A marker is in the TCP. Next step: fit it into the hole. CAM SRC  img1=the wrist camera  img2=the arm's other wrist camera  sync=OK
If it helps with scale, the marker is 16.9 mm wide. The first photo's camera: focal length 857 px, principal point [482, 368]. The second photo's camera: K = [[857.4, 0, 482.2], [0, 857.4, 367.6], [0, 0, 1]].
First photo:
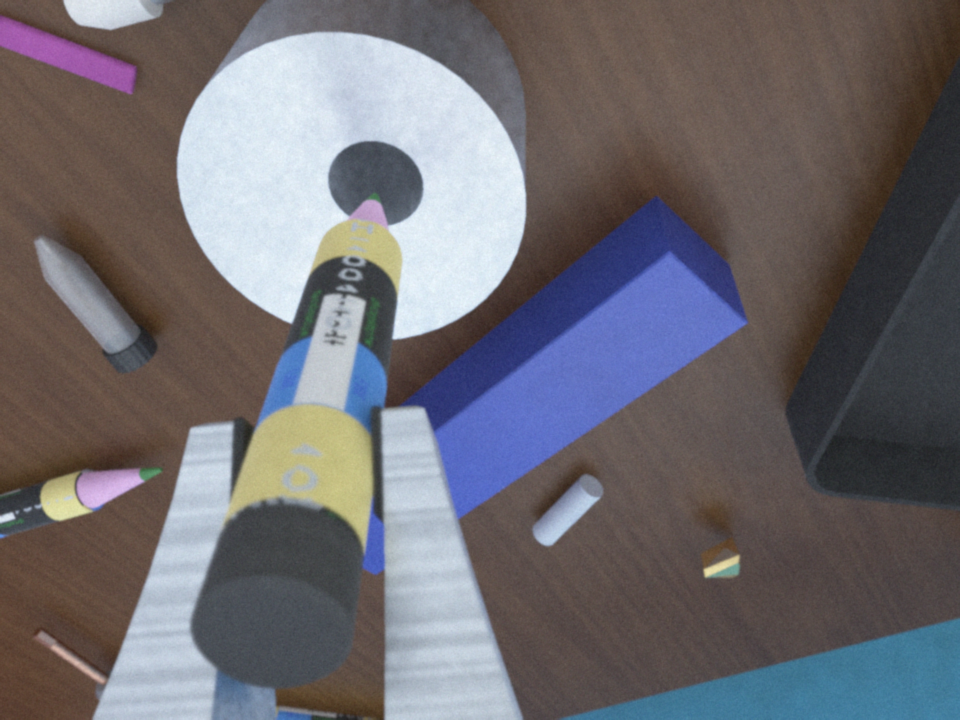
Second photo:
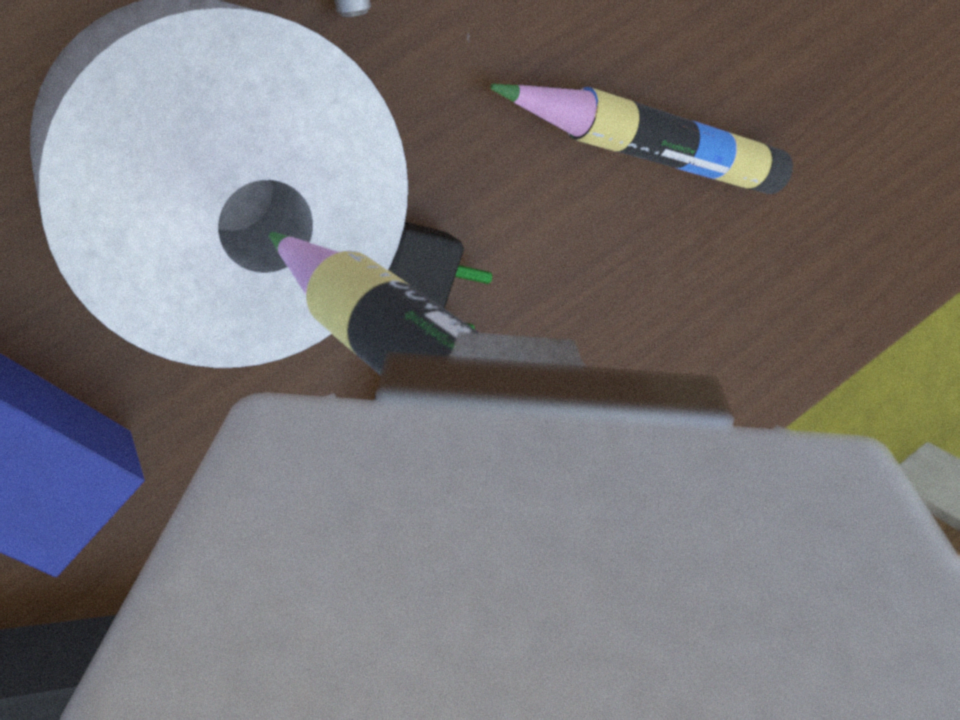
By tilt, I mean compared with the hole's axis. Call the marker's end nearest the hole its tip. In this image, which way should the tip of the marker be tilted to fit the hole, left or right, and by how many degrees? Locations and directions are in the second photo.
Right, 9 degrees
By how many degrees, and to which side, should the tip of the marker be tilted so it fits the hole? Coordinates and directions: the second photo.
9° to the right
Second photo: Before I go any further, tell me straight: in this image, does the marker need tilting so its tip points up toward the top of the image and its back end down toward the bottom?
No
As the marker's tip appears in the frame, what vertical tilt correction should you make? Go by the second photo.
Tip tilted down
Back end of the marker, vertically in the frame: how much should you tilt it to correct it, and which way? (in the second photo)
4°, up
